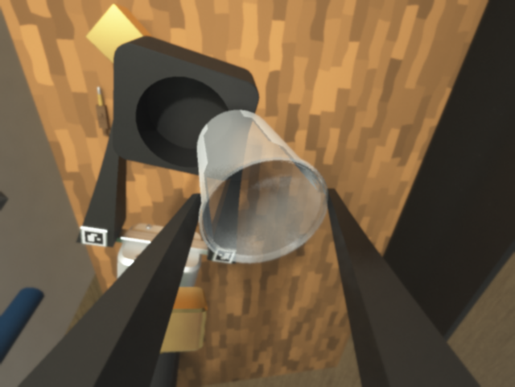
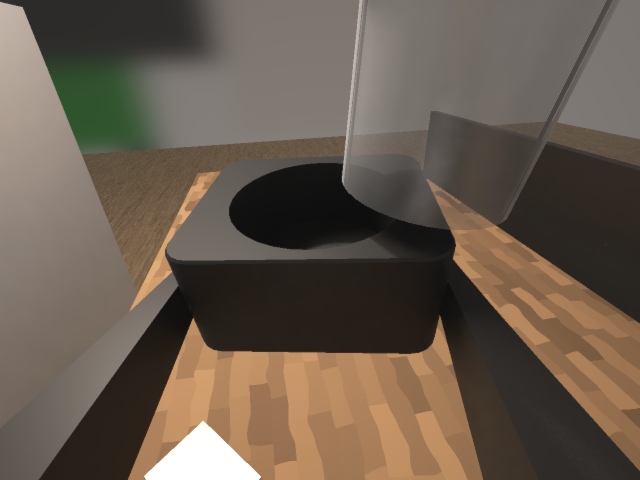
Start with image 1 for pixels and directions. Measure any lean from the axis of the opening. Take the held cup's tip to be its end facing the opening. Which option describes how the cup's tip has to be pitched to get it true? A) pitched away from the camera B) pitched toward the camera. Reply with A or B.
B
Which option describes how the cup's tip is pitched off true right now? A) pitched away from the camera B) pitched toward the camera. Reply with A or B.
A
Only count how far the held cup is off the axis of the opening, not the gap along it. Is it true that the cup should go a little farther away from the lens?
No
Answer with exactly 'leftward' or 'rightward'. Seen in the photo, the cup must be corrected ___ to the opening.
leftward
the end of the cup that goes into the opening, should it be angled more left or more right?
right
